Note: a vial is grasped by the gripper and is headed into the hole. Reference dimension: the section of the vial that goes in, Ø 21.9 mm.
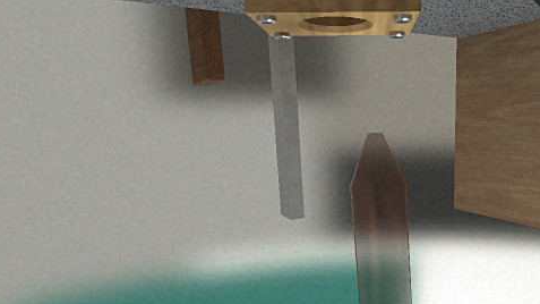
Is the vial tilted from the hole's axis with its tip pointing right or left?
left

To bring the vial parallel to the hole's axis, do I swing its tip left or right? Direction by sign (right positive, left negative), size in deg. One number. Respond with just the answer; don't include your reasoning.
+2

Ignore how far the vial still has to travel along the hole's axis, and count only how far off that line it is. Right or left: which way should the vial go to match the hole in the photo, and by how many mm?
Left, 13.3 mm

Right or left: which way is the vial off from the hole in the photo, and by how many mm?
Right, 13.3 mm

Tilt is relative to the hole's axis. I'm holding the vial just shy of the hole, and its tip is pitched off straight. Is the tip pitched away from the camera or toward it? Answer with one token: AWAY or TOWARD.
AWAY

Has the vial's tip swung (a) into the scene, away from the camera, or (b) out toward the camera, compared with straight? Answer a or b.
a
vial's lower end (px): (374,132)
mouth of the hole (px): (335,25)
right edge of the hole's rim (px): (367,25)
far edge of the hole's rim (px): (337,31)
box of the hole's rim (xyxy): [303, 17, 367, 31]
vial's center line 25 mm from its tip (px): (378,197)
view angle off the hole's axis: 79°
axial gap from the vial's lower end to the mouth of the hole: 38.6 mm
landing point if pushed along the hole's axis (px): (372,24)
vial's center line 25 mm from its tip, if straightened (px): (376,197)
